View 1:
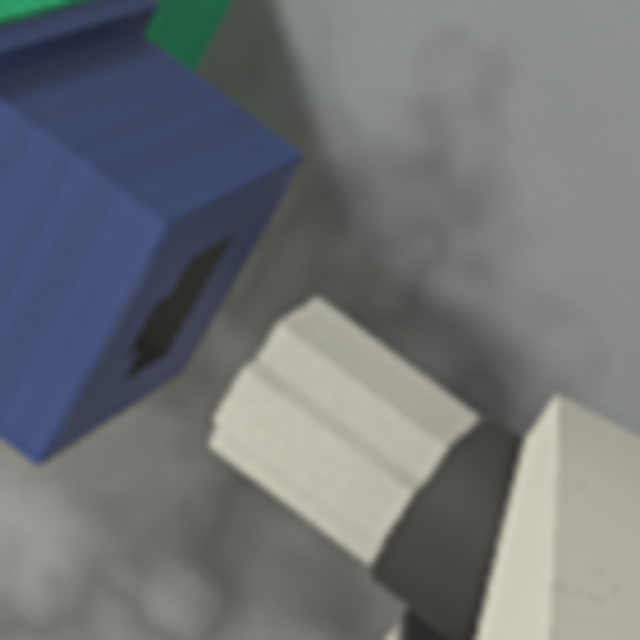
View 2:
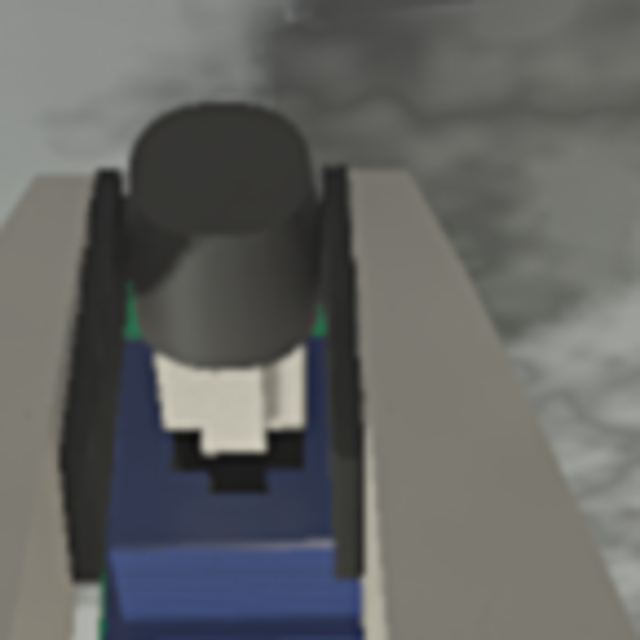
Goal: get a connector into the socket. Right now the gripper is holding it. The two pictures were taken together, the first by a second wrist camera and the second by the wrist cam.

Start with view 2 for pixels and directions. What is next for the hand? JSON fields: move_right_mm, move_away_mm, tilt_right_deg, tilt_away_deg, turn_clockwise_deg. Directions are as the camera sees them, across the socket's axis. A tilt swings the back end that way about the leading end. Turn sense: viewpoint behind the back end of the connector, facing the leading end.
{"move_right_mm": 0.1, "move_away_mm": 0.0, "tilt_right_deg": 0, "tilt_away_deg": 0, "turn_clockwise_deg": 0}
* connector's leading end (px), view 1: [261, 369]
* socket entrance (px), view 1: [178, 308]
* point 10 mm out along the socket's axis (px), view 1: [288, 390]
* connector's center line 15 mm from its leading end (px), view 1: [426, 493]
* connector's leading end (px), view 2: [234, 395]
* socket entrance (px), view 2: [238, 436]
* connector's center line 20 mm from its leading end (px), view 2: [226, 267]
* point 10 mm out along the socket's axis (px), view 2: [234, 380]
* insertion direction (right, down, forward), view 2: [0.01, 0.58, 0.82]
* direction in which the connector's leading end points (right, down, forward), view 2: [0.01, 0.58, 0.82]
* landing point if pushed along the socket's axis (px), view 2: [237, 437]
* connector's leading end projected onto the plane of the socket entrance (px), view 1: [178, 308]
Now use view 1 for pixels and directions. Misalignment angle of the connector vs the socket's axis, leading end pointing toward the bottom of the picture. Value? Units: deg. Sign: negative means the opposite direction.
0
